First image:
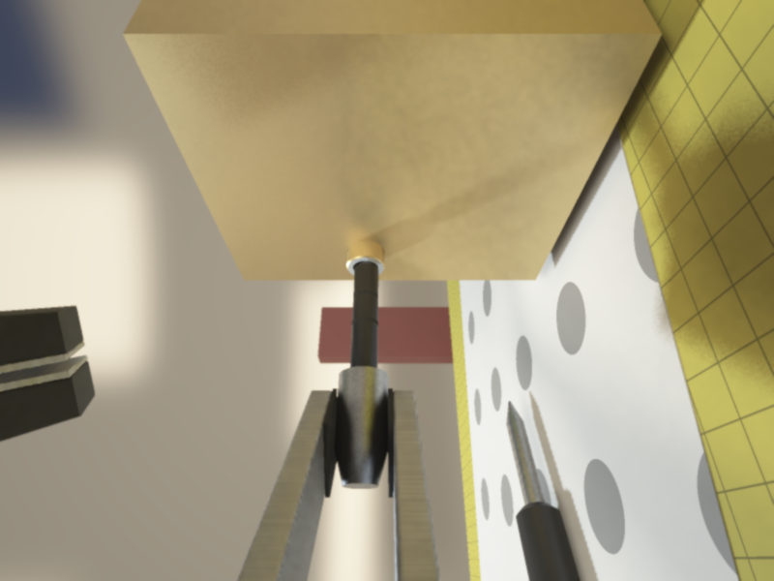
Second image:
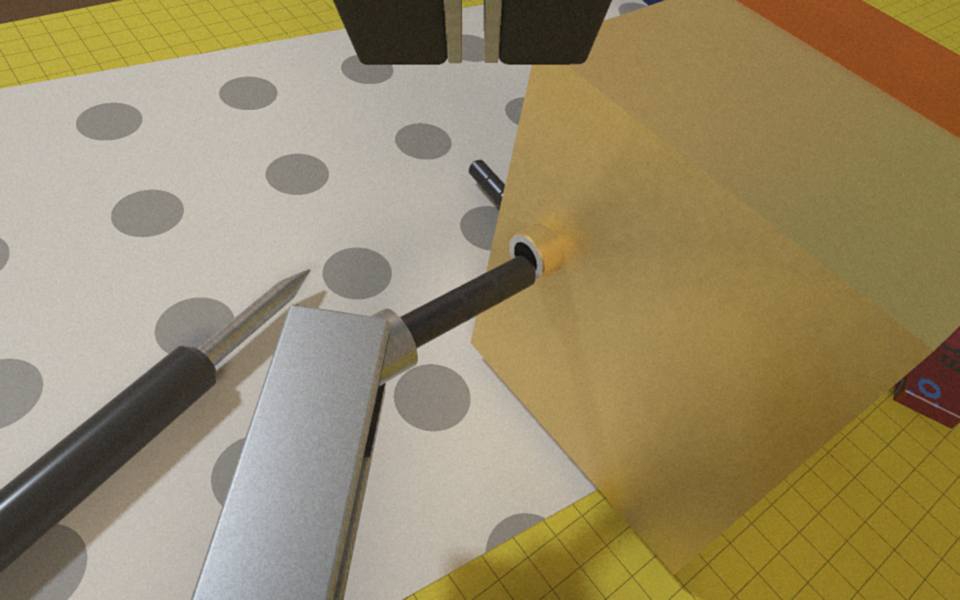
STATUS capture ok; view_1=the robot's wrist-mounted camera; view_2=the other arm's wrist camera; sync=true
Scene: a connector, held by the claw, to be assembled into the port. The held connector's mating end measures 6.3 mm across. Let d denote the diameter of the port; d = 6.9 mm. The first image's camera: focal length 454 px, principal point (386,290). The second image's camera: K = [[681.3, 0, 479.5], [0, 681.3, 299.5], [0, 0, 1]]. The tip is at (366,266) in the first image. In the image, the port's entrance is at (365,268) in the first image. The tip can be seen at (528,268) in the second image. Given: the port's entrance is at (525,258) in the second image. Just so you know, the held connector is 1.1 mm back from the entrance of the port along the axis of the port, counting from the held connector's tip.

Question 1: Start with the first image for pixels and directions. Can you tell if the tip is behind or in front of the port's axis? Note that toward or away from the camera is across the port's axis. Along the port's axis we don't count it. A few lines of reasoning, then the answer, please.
The first image: tip at (366,266), port at (365,268)
The second image: tip at (528,268), port at (525,258)
Let g be the gap along the axis, d the offset away from the first image's camera, and s the offset to the right in the first image
s ≈ 0.2 mm
In the first image it looks -0.3 mm out along the axis: 0.82 g + 0.57 d = -0.3
In the second image it looks 2.1 mm across the axis (down is positive): -0.89 d + 0.46 s = 2.1
Solving: g = 1.2 mm, d = -2.3 mm
=> In front
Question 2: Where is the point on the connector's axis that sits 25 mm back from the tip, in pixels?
(364,355)
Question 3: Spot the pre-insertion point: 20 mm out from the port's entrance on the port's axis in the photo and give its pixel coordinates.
(363,335)
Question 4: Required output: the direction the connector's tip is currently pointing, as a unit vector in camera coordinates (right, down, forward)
[0.00, -0.85, 0.52]
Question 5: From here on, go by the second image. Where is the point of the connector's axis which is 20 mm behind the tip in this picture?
(445,312)
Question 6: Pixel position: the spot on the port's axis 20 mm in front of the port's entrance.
(443,300)
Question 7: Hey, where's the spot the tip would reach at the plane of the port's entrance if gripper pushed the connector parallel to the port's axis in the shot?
(532,266)
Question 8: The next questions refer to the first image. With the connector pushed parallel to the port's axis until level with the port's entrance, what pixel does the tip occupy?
(366,263)
